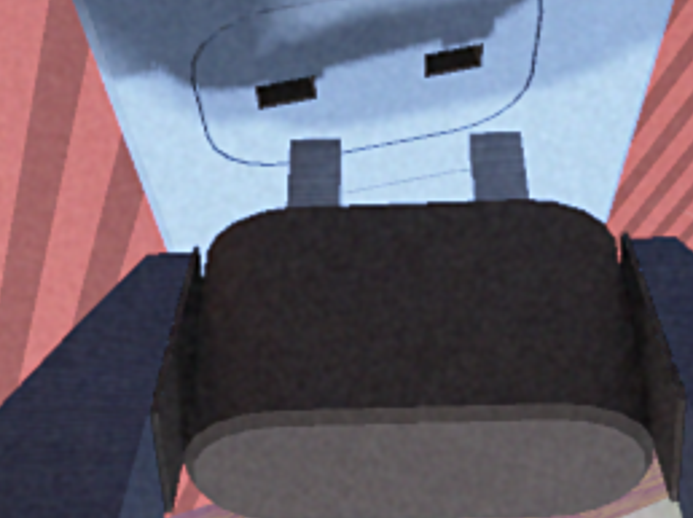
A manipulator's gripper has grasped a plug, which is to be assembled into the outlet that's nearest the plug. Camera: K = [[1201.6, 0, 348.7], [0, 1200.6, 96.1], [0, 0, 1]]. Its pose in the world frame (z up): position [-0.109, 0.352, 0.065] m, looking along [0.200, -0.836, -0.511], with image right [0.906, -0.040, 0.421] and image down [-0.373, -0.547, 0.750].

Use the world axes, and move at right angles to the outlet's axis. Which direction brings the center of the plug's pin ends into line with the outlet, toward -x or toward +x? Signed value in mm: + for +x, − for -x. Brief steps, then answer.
Move to the right ≈ -2.1 mm, along [0.97, 0.12, 0.23]
Move away from the viewer ≈ -0.2 mm, along [0.12, -0.99, 0.03]
x: -2.1 × 0.97 + -0.2 × 0.12 = -2.1 mm
So: -2.1
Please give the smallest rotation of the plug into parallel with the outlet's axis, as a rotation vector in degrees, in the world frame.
[11, 11, 3]
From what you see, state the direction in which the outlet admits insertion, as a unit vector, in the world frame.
[0.23, 0.00, -0.97]
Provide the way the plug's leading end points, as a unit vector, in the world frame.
[0.41, -0.19, -0.89]
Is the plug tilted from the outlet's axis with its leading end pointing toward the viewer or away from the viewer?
away
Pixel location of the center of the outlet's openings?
(370, 76)
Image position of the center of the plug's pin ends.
(405, 143)
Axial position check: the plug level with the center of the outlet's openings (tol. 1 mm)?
no
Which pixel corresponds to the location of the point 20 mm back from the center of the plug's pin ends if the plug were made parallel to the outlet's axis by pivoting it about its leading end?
(444, 288)
